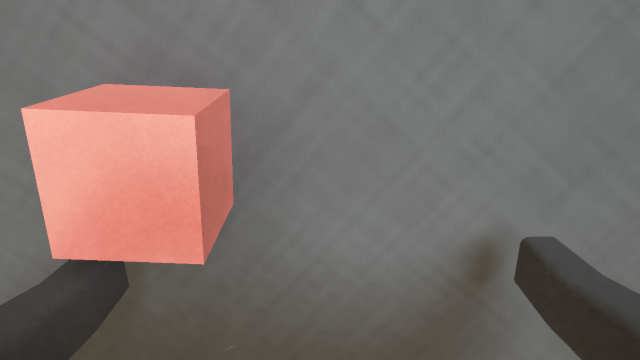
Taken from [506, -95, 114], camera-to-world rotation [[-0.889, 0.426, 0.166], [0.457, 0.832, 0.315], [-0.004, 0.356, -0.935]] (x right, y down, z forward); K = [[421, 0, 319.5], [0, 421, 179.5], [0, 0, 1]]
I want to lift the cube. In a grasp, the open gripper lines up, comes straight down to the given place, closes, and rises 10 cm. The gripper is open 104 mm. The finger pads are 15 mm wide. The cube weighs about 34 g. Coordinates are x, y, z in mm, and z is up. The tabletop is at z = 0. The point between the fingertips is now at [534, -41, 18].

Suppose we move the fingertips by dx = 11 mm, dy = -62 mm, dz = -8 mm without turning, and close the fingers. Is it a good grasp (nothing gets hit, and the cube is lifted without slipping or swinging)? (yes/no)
no
